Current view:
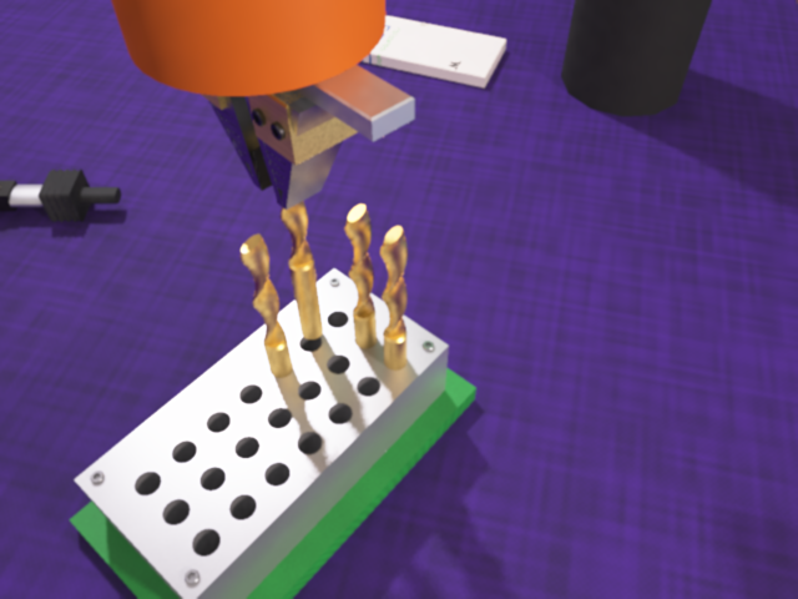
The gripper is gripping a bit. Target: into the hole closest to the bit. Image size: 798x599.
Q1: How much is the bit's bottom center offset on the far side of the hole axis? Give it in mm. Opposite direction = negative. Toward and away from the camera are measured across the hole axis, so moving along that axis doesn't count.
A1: 3.5

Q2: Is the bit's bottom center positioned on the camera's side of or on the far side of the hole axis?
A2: far side

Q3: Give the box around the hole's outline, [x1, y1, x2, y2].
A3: [298, 333, 322, 352]

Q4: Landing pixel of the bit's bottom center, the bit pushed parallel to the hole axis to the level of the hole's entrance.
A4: (313, 334)

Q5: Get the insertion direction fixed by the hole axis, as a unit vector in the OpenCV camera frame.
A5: [0.01, 0.64, 0.77]

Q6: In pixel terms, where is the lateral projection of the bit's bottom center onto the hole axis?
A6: (309, 339)

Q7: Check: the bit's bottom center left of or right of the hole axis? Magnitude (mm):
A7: right, 1.5 mm

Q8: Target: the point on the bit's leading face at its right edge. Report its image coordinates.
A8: (321, 330)

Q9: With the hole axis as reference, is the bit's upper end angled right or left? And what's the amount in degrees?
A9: right, 0.2°

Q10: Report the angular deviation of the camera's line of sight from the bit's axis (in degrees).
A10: 38.3°

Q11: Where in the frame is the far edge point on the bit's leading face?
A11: (311, 324)

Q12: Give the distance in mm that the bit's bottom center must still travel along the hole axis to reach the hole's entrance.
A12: 2.0 mm

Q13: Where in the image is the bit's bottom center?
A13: (312, 331)
